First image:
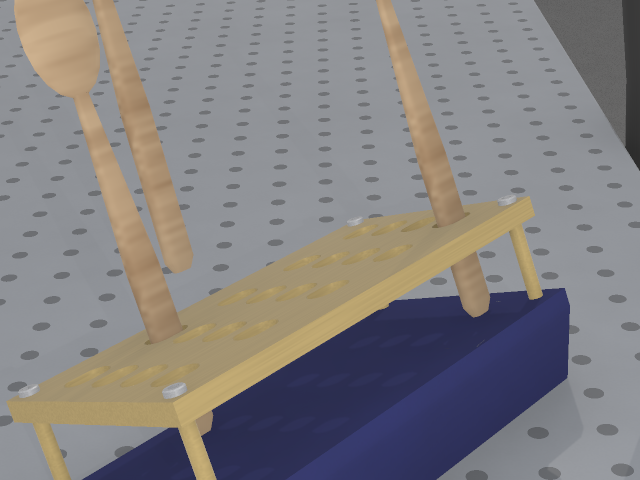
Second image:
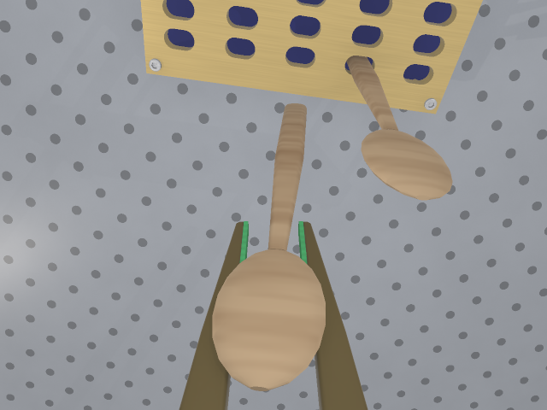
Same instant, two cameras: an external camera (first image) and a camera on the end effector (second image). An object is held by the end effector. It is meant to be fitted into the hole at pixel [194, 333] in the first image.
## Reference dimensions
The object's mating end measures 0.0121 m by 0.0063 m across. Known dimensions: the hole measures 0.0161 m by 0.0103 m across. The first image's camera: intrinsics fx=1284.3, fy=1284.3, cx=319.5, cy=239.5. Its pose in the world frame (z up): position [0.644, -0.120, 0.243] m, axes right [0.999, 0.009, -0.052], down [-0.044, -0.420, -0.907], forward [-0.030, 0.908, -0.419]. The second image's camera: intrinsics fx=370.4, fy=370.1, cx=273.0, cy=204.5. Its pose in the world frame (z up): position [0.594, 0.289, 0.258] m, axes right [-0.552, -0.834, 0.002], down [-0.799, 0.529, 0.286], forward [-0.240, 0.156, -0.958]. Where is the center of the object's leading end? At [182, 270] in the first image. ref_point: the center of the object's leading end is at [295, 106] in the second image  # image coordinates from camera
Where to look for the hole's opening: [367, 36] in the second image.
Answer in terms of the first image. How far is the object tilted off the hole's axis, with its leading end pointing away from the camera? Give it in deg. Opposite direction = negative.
-1
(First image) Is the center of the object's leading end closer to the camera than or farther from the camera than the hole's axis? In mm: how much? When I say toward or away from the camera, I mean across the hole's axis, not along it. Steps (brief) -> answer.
The first image: leading end at [182, 270], hole at [194, 333]
The second image: leading end at [295, 106], hole at [367, 36]
Let g be the gap along the axis, d the offset away from the first image's camera, and s the offset to the right in the first image
s ≈ 3.1 mm
In the first image it looks 22.1 mm out along the axis: 0.98 g + 0.21 d = 22.1
In the second image it looks -48.9 mm across the axis (right is positive): -1.0 d - 0.1 s = -48.9
Solving: g = 12.1 mm, d = 48.6 mm
=> 48.6 mm farther
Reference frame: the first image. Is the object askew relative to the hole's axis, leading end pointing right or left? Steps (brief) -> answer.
Leading end at [182, 270]
50 mm back along its center line: [141, 132]
If it were straight, that would be at [134, 134]
The difference has a component of 7.3 px right
At about 2.93 px/mm, that's 7.3 / 2.93 = 2.5 mm
Its rear end leans asin(2.5 / 50) = 3° that way, so its leading end points left
=> Left
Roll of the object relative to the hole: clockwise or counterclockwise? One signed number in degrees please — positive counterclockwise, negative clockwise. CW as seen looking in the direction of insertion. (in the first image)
7
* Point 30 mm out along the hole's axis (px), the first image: [163, 243]
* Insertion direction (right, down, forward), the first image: [0.31, 0.93, 0.18]
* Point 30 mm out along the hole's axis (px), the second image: [378, 52]
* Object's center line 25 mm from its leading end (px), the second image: [293, 125]
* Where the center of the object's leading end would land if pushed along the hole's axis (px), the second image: [295, 98]
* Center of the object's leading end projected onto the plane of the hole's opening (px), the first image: [193, 302]
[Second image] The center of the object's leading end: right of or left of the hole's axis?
Left
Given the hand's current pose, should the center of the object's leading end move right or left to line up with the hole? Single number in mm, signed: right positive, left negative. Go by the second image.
44.7
